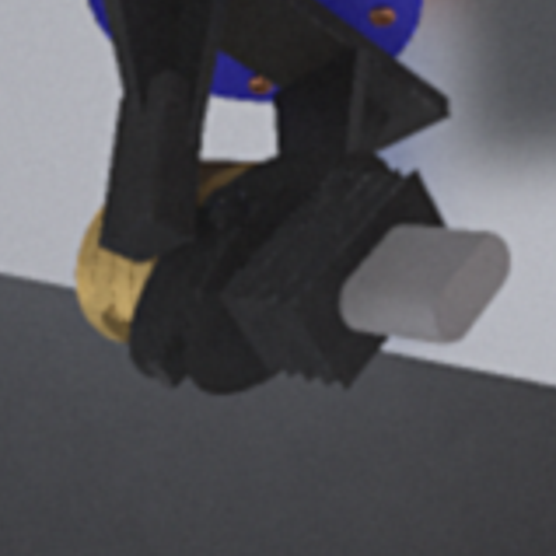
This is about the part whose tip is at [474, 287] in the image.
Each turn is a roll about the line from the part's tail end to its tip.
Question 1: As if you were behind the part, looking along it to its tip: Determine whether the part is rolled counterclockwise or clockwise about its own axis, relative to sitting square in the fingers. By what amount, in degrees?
counterclockwise, 28°

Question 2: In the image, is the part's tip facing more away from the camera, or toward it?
toward

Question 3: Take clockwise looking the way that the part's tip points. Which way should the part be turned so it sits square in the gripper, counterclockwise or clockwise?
clockwise
